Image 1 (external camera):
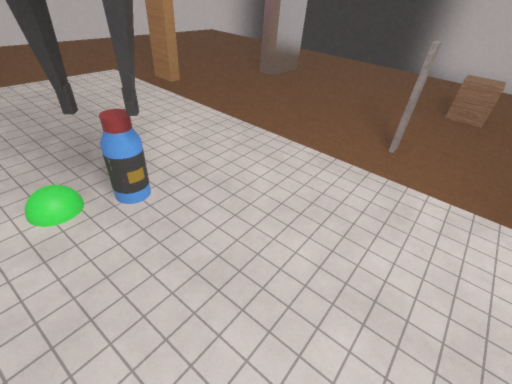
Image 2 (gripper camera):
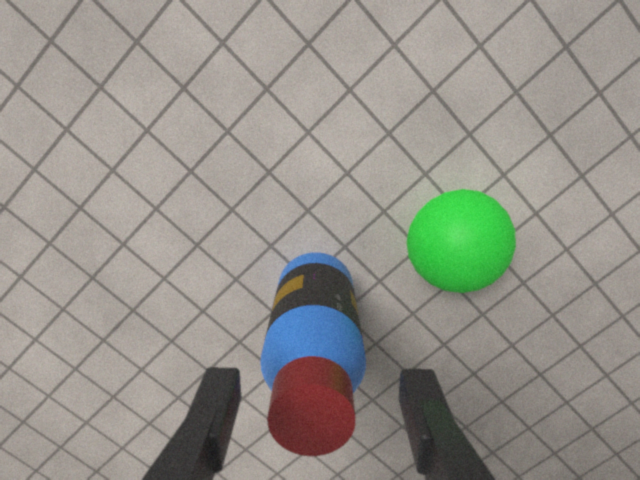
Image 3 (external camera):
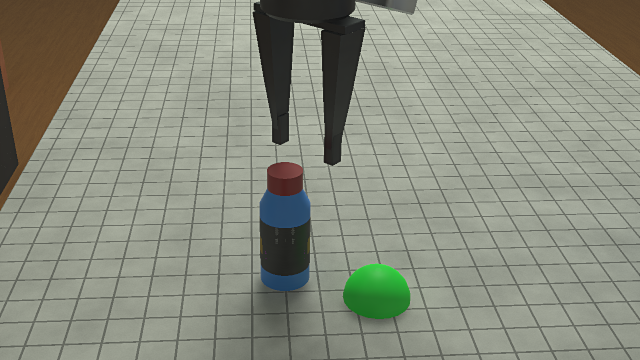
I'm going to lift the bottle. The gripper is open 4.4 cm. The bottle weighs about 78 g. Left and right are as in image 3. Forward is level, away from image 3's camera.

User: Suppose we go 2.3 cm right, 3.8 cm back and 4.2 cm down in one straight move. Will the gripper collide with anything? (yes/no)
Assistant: yes
